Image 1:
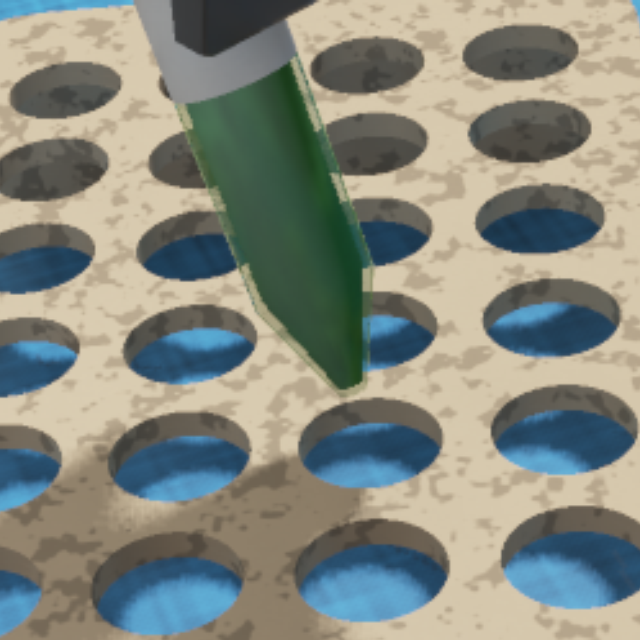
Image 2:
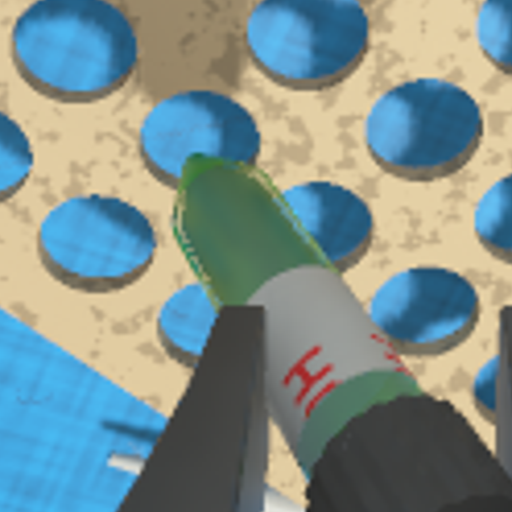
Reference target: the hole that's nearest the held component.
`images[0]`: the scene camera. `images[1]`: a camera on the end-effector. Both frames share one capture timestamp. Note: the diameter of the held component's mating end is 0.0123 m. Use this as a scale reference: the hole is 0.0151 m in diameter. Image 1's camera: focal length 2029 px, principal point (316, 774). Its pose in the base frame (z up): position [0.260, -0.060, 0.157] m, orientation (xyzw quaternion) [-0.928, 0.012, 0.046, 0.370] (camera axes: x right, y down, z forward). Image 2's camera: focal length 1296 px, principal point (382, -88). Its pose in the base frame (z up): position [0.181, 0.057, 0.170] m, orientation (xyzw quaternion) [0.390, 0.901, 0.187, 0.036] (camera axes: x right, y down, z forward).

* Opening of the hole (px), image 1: (370, 442)
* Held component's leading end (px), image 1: (352, 390)
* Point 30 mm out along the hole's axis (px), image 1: (346, 180)
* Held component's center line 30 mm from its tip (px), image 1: (243, 100)
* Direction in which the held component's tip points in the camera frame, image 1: [0.34, 0.80, 0.50]
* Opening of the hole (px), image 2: (199, 143)
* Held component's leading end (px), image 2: (195, 164)
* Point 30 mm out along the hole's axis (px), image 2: (185, 298)
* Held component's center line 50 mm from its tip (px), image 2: (369, 441)
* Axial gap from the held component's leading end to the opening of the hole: 7.5 mm
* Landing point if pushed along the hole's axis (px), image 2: (198, 131)
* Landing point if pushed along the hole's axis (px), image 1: (358, 450)
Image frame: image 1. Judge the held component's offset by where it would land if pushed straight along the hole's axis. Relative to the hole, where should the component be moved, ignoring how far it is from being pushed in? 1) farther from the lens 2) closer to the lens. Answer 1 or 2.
1
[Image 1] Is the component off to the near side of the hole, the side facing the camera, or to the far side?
near
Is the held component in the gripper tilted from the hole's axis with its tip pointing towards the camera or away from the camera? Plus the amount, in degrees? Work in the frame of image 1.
Towards, 15 degrees
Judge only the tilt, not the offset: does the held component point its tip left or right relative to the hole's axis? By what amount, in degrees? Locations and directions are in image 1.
Right, 14 degrees
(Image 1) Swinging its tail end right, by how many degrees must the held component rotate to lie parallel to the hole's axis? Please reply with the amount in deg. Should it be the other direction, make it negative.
14
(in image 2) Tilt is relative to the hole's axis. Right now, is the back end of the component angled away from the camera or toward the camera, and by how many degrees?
Toward the camera, 4 degrees
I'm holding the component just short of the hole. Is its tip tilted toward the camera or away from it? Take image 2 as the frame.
Away from the camera.
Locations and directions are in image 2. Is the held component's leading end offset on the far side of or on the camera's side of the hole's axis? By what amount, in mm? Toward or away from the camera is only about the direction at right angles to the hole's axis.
Camera's side, 1.8 mm
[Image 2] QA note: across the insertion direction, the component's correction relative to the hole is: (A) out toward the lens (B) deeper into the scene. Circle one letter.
B
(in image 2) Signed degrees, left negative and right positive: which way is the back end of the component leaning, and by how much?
+20°
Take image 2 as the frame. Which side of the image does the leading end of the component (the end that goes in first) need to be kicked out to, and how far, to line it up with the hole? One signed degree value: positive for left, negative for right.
-20°
